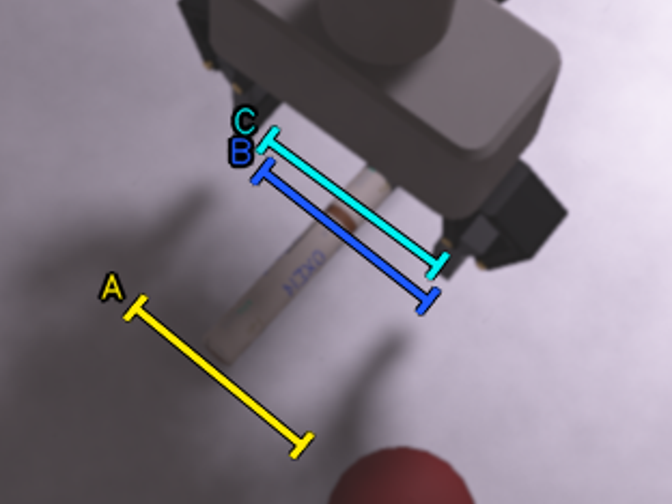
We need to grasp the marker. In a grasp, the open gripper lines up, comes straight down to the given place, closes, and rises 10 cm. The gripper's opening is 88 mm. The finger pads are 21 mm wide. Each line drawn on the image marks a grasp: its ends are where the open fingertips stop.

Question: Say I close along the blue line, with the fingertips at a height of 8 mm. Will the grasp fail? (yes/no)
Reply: no
